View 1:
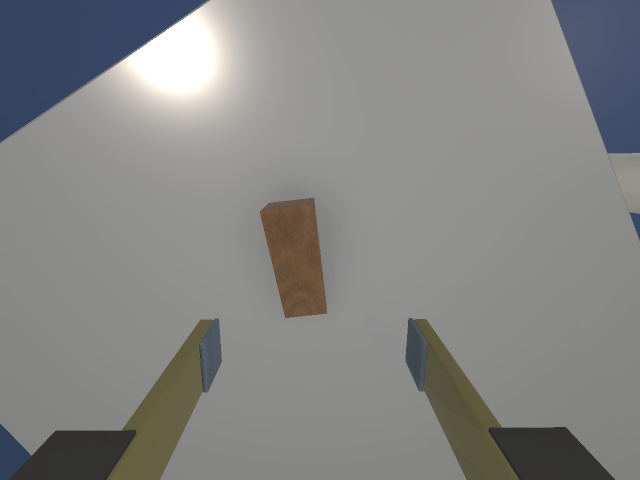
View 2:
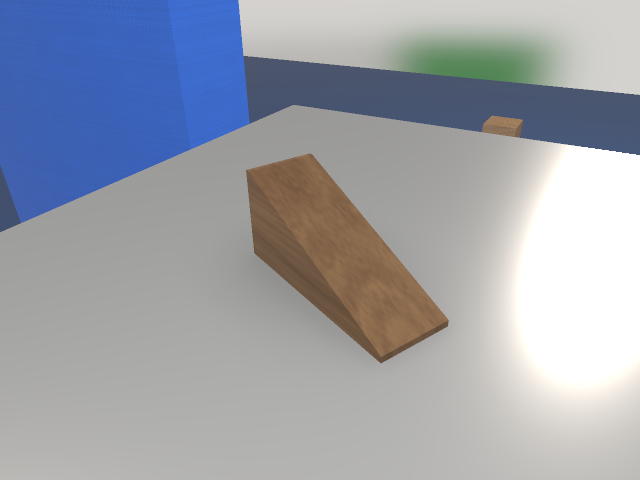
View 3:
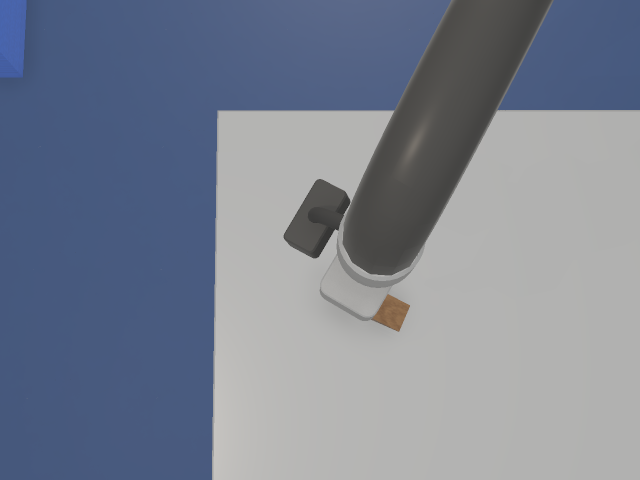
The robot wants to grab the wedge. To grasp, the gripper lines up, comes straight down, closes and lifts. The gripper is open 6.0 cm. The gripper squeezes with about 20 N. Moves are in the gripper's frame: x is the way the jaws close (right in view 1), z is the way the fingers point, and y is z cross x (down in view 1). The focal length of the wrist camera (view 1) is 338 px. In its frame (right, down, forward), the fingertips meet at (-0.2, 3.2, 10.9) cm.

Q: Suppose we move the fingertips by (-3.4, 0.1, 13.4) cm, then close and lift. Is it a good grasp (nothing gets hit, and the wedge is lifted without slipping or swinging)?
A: No

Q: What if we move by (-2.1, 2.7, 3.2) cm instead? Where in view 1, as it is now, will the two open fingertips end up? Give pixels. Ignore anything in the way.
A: (195, 358) and (335, 357)

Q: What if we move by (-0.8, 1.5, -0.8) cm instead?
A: (189, 395) and (382, 394)
